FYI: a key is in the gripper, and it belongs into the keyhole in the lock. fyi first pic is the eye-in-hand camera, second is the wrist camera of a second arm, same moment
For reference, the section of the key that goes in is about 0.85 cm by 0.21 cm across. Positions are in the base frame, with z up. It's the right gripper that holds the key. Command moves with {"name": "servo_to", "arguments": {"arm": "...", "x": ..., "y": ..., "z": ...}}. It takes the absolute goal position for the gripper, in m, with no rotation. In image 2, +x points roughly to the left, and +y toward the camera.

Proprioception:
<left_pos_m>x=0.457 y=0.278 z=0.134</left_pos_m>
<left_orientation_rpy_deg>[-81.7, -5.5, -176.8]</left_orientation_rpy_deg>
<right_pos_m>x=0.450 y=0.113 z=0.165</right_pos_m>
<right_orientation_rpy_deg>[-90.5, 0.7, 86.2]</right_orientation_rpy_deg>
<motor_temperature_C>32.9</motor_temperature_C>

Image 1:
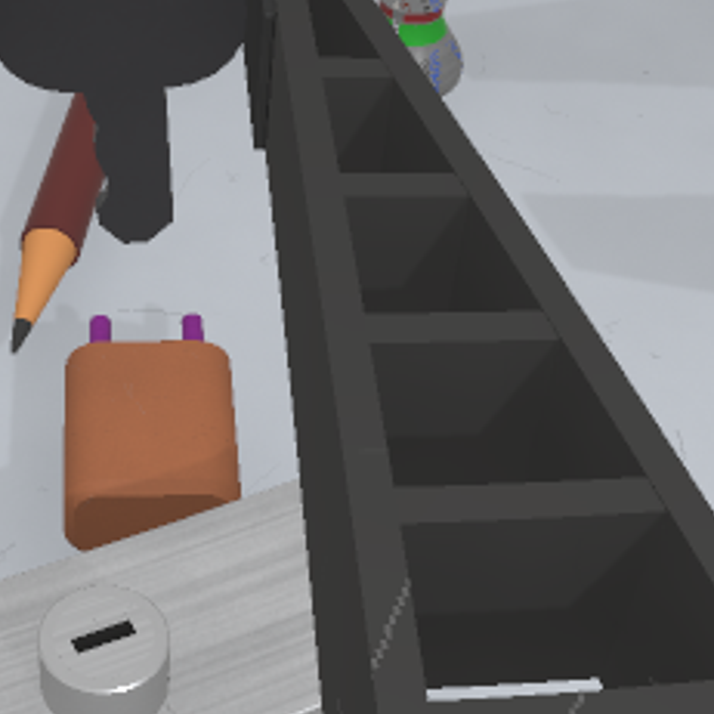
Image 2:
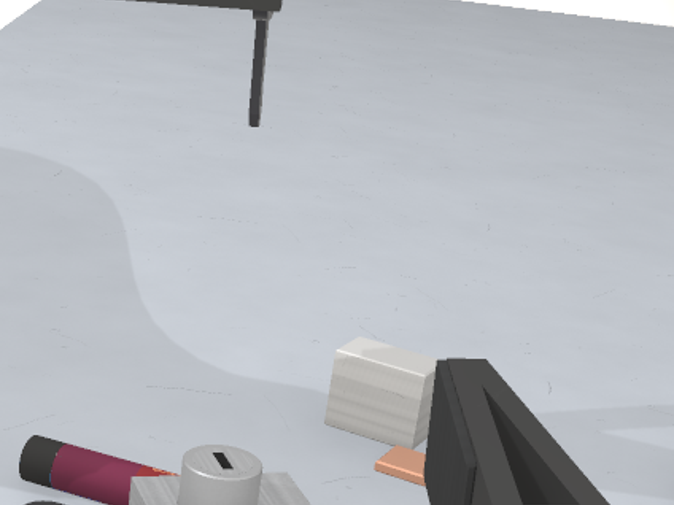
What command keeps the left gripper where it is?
{"name": "servo_to", "arguments": {"arm": "left", "x": 0.457, "y": 0.278, "z": 0.134}}
